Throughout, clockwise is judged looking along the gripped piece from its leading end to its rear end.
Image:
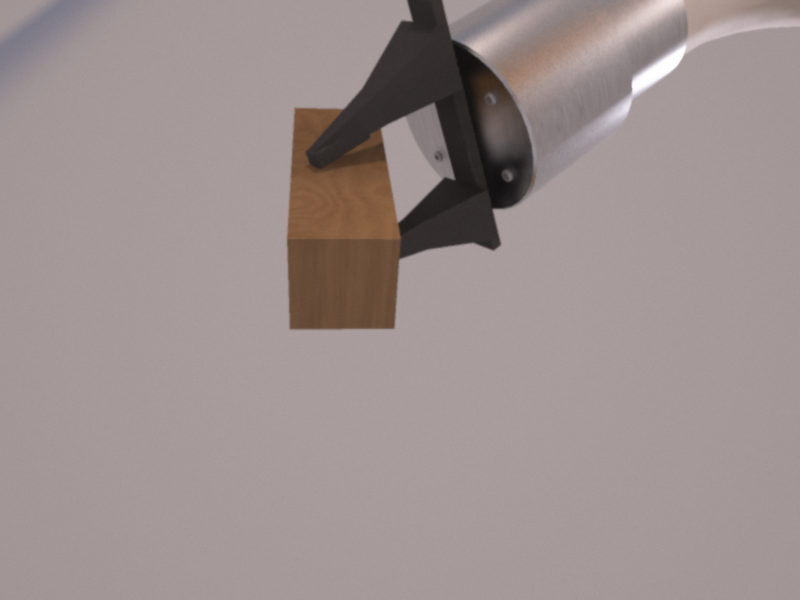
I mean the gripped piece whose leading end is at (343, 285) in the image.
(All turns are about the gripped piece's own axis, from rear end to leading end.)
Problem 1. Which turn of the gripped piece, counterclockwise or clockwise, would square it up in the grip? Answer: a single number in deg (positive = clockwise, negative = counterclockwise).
-19.2
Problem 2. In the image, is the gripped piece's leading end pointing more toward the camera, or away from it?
Toward
